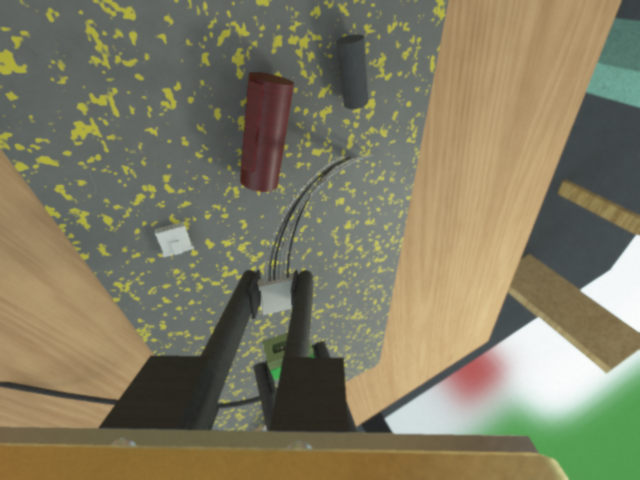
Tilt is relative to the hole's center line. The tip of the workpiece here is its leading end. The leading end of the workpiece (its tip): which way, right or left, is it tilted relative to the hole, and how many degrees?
Left, 9°
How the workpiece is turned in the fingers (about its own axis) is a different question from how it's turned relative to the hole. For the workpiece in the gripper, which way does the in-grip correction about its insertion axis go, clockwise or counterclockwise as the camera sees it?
clockwise
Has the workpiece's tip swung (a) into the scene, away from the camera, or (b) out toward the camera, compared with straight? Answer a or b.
b
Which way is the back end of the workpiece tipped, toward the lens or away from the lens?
Away from the lens
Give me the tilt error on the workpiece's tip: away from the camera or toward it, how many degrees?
Toward the camera, 15°
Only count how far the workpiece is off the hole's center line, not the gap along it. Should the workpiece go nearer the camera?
Yes
